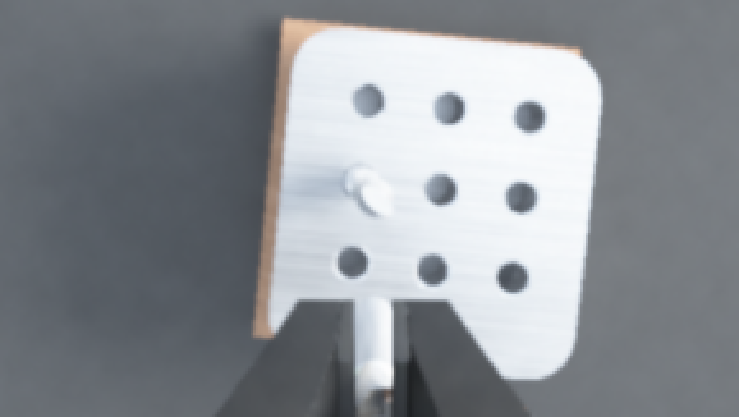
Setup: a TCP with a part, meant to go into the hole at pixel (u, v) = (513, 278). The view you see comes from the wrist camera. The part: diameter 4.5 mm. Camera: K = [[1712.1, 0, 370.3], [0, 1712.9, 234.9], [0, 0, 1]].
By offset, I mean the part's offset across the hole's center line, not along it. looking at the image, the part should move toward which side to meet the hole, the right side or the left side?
the right side
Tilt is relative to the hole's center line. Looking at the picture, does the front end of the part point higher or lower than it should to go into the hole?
higher
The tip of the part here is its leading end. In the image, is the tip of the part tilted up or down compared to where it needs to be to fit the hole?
up
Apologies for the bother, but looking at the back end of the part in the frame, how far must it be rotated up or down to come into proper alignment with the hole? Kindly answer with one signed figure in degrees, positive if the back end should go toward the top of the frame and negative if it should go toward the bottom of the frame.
+7.3°
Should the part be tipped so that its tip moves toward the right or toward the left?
Its tip should move toward the left.
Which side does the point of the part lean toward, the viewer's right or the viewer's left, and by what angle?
The viewer's right, 2.6°
